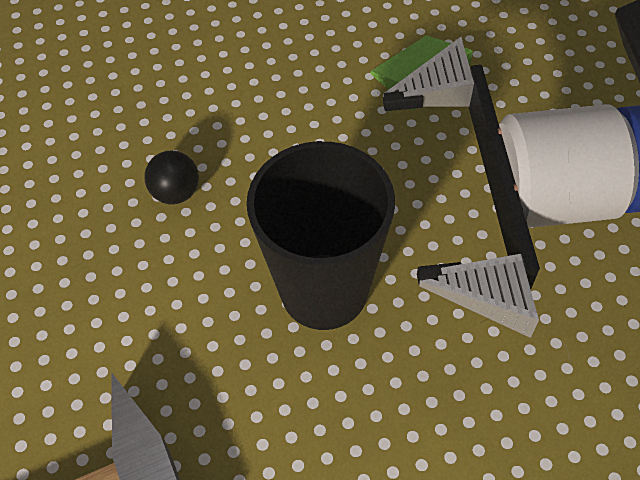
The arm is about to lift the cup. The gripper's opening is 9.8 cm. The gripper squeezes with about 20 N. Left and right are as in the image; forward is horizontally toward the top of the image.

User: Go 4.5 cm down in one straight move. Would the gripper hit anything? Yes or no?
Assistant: No
